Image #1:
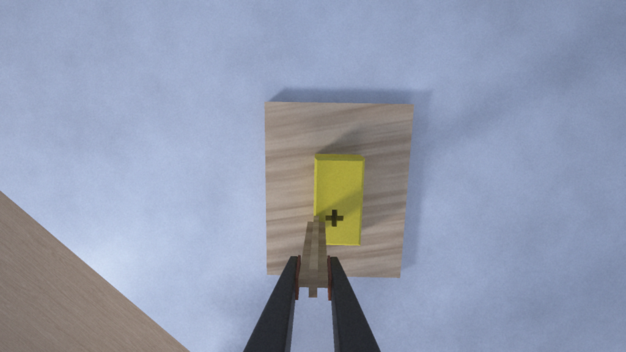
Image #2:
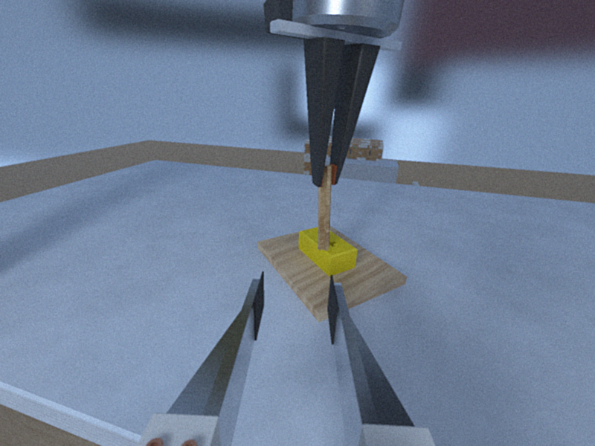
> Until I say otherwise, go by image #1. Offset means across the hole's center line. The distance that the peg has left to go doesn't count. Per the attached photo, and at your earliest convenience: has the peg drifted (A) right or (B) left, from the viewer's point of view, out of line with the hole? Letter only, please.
B
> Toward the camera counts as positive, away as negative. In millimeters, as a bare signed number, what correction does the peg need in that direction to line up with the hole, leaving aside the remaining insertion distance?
3
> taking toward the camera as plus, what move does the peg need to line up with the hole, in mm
+3 mm
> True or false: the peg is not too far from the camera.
False
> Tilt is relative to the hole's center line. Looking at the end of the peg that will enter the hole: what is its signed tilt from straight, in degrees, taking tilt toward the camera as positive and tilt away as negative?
-4°
